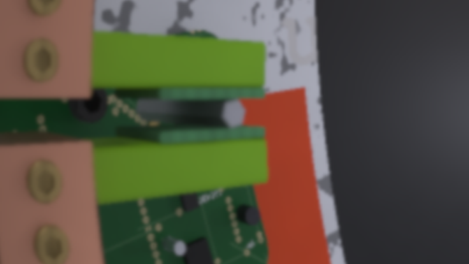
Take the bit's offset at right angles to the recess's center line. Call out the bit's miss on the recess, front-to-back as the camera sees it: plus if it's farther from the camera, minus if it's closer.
+4.9 mm
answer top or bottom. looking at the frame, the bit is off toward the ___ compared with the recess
bottom
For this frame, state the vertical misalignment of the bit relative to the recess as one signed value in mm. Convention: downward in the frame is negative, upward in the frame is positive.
-0.8 mm
